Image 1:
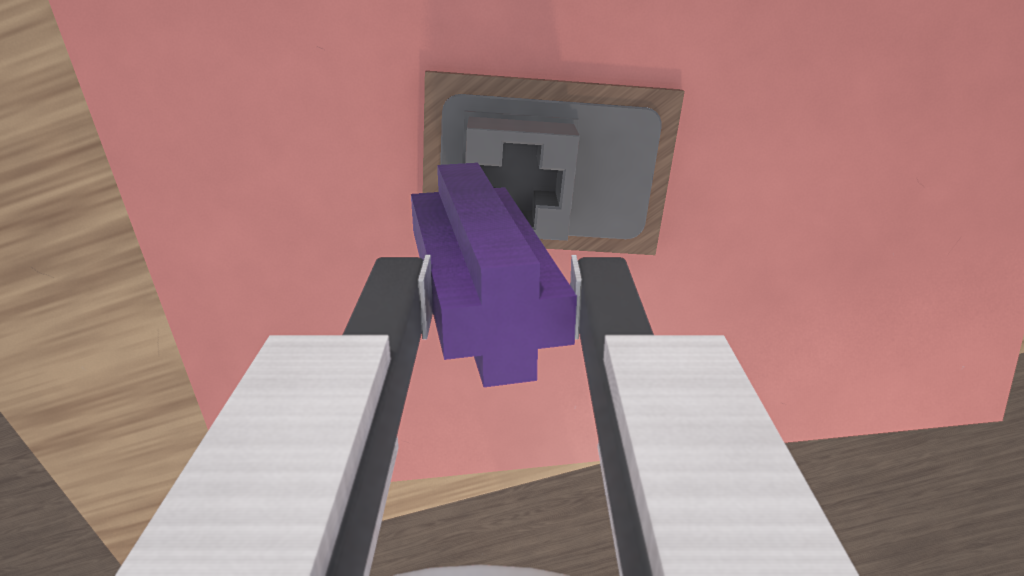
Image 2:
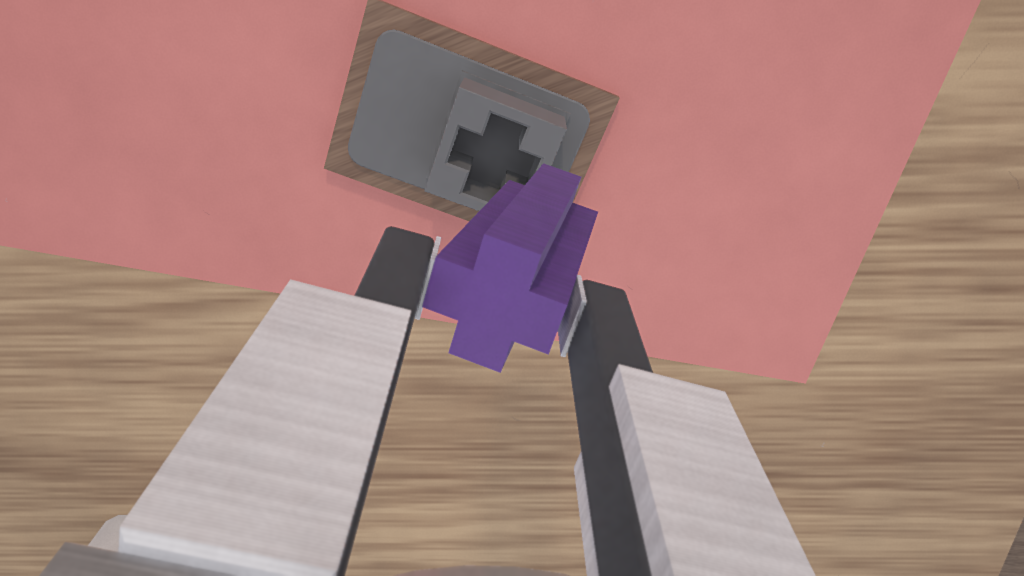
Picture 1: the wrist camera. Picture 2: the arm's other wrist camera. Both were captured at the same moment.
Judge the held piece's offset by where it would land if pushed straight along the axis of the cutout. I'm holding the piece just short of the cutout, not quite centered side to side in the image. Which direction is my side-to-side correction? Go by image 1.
Rightward.

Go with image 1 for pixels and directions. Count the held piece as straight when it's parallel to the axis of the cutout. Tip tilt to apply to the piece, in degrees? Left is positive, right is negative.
-11°

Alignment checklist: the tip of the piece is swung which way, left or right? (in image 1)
left

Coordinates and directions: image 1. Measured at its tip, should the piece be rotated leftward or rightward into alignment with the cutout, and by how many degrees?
Rightward, 11°

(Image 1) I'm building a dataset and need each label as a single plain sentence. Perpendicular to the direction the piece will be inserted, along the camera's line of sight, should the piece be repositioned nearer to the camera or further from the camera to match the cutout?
It should be repositioned further from the camera.

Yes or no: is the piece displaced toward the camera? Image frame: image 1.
Yes

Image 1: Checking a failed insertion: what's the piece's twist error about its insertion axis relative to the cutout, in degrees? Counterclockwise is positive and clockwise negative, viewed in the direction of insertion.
4°

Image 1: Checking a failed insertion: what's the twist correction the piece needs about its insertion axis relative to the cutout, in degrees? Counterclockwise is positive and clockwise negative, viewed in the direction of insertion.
-4°

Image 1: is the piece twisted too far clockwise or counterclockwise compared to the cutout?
counterclockwise
